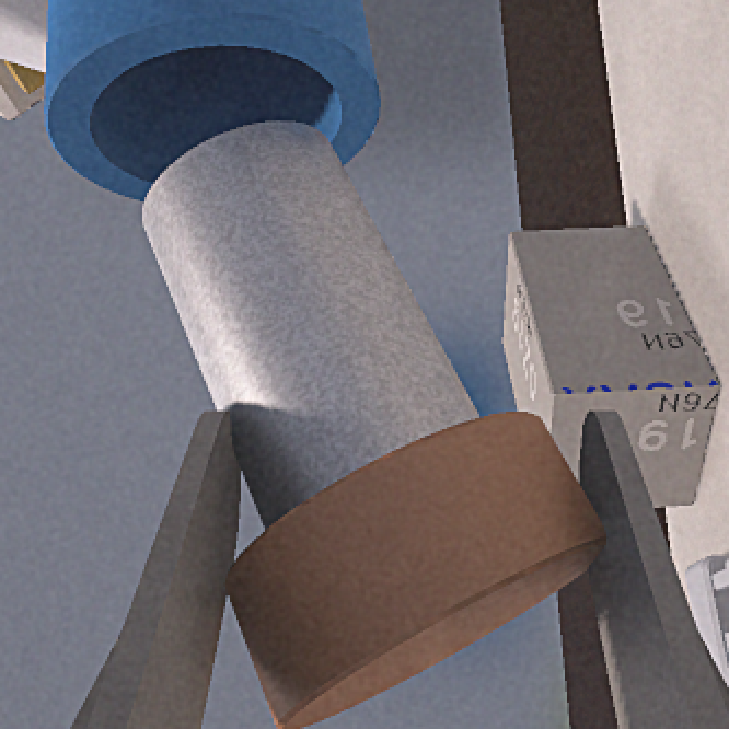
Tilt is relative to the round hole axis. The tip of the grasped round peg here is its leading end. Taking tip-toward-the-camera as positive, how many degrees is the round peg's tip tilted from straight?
-3 degrees

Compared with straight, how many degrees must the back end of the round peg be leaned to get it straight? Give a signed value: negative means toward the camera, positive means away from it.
+3°

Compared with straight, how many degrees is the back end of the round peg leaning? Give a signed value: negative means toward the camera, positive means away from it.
-3°

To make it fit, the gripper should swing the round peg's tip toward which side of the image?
Right

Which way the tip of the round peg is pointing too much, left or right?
It points too much to the left.

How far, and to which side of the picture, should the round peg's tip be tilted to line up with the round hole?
17° to the right

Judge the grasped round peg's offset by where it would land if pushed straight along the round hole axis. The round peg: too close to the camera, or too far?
Too far

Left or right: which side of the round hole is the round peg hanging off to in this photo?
right

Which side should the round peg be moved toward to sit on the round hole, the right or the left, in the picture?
left
